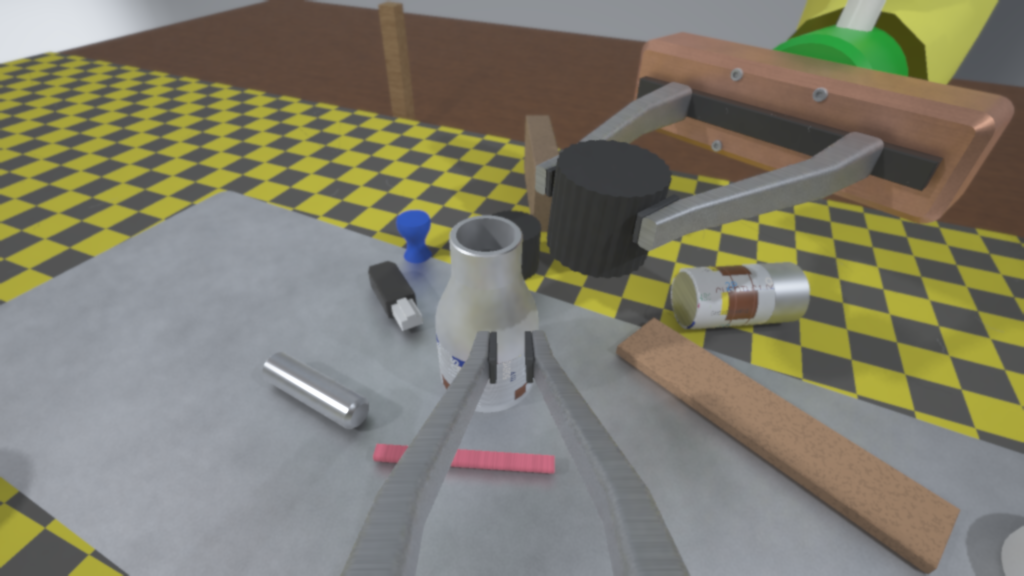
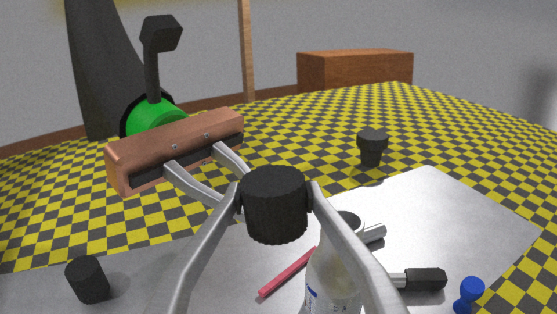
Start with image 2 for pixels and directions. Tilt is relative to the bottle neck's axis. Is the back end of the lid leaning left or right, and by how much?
Left, 3°

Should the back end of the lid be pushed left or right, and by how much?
Right, 3°

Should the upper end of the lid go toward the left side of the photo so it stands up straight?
No

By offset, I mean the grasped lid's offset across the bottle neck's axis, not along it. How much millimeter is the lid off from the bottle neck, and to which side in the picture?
39 mm to the left

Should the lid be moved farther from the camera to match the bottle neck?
Yes

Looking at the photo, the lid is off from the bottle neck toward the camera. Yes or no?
Yes
